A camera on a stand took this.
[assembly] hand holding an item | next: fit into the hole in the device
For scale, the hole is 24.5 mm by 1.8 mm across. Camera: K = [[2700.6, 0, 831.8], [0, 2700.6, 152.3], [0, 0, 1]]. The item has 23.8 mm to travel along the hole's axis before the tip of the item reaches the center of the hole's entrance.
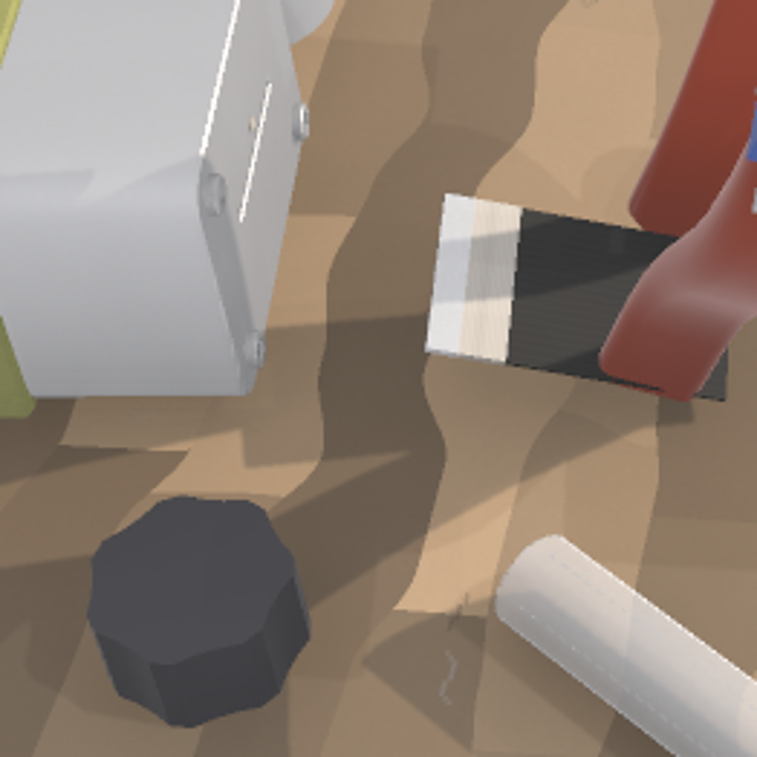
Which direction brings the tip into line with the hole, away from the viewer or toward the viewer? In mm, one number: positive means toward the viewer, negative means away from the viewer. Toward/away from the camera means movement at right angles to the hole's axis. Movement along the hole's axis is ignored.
-4.8

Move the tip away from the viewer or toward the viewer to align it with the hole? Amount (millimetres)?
4.8 mm away

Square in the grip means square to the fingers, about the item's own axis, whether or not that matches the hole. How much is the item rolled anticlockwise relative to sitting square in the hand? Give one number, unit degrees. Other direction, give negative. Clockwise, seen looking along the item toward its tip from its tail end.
-6

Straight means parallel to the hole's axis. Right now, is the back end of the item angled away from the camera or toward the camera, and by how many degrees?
Away from the camera, 14 degrees

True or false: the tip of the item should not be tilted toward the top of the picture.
True

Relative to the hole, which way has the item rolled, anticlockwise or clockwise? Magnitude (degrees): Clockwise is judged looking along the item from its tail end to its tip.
7° anticlockwise

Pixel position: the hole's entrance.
(255, 145)

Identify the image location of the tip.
(435, 270)

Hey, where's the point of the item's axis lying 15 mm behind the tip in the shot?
(551, 291)

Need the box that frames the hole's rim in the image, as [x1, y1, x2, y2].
[239, 74, 270, 220]

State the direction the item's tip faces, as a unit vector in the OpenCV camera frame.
[-0.96, -0.18, -0.22]

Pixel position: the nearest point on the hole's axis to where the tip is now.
(440, 144)

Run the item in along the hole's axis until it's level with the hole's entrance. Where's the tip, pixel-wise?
(247, 272)
